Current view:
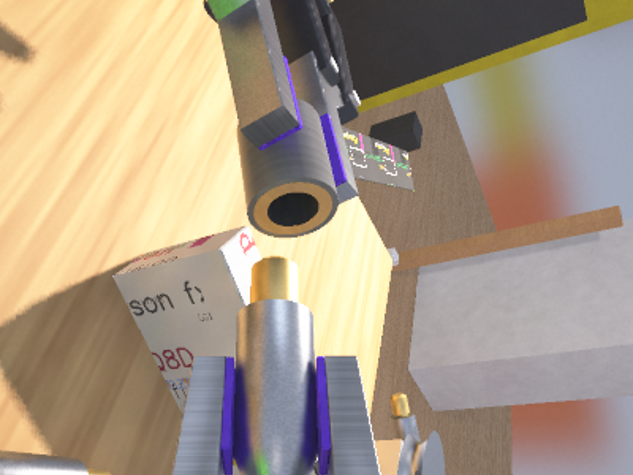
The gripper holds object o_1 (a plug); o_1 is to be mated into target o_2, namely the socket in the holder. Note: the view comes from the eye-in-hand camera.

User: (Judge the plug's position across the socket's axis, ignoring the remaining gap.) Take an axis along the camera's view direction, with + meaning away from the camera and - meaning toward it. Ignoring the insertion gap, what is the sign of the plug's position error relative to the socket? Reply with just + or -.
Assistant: +
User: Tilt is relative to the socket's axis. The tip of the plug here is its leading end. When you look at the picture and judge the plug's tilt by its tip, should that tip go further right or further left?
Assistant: The tip should go further left.
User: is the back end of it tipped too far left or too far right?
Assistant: left
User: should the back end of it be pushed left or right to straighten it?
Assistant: right
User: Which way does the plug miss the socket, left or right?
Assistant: left
